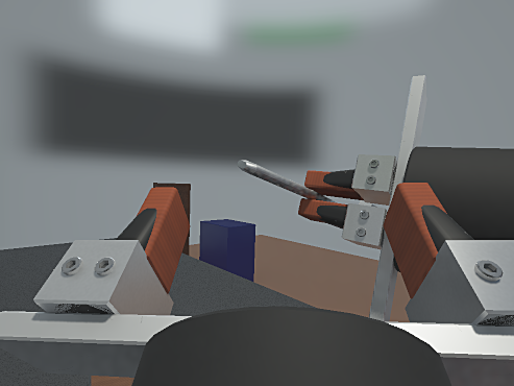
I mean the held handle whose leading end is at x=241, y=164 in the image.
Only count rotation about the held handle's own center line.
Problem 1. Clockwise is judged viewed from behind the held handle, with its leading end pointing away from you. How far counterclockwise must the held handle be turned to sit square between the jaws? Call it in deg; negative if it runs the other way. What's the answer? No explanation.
-16

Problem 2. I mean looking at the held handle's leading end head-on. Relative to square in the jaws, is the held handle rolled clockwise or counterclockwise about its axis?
clockwise

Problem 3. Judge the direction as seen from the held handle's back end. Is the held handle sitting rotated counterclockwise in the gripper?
yes

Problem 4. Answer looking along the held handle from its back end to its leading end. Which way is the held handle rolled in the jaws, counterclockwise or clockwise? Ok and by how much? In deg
16° counterclockwise
